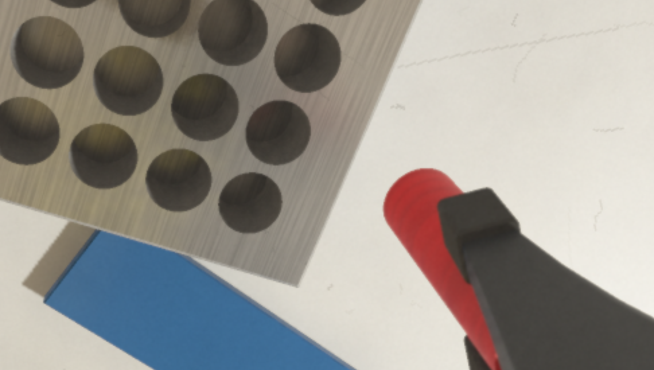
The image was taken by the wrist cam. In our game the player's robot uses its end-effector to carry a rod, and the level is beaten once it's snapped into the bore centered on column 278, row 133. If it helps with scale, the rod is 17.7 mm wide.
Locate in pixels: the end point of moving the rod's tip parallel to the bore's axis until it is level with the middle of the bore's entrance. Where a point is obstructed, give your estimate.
(366, 153)
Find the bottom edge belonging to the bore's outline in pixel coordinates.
(277, 165)
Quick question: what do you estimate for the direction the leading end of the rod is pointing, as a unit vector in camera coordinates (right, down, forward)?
[-0.18, -0.48, 0.86]
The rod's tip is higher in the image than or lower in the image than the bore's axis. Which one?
Lower
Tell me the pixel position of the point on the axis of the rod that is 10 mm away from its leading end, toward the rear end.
(436, 222)
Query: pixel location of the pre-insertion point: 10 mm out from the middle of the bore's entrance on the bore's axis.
(285, 142)
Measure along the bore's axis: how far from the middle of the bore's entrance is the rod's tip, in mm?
43.0 mm
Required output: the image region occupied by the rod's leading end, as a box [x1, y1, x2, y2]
[383, 168, 455, 236]
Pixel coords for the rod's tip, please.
(419, 202)
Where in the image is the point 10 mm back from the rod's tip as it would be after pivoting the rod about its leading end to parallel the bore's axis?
(435, 217)
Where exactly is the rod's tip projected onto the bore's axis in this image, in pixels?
(313, 179)
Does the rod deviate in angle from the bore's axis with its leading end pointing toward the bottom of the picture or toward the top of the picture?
Up
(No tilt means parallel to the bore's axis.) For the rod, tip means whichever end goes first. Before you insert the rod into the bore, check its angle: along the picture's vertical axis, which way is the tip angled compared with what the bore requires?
Up
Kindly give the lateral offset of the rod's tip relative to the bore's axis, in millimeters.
26.3 mm
